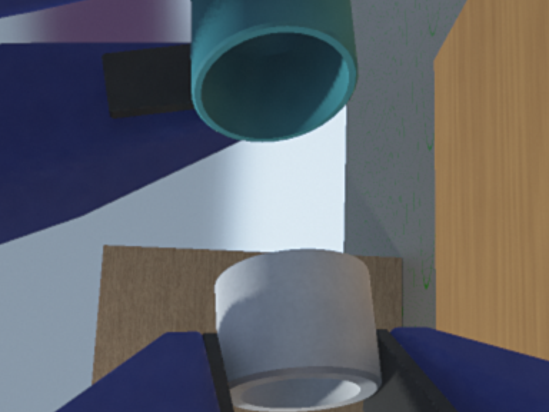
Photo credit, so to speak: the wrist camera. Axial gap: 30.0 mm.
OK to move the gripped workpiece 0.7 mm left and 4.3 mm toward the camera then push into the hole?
Yes. It's already straight, so go ahead.
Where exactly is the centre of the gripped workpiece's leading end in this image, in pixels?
[290, 284]
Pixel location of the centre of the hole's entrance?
[273, 91]
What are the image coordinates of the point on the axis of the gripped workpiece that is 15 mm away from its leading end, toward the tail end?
[298, 385]
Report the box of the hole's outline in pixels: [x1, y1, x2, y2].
[201, 32, 348, 138]
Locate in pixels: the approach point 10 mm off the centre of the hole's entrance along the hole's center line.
[277, 147]
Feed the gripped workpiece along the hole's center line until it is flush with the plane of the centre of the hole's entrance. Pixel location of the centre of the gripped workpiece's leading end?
[279, 110]
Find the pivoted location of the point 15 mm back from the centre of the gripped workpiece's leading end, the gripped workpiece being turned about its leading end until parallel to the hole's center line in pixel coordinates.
[297, 385]
